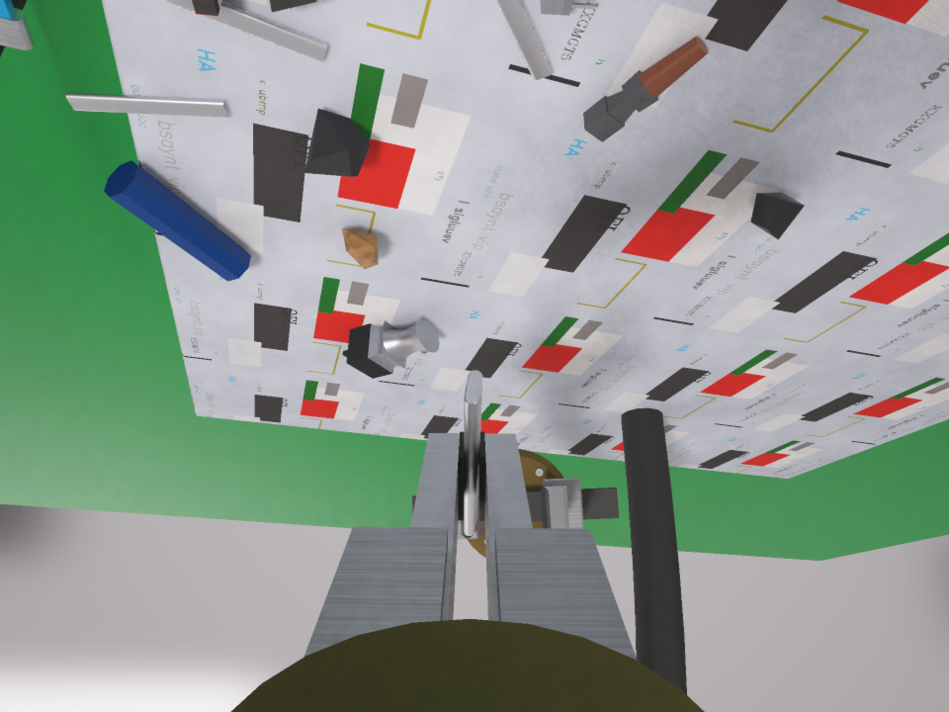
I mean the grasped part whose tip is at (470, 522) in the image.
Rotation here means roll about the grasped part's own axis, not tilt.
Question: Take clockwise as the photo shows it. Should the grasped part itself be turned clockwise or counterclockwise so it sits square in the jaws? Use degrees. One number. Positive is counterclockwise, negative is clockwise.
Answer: +7
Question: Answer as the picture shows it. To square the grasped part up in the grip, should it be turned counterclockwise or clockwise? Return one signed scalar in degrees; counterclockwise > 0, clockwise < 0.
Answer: +7
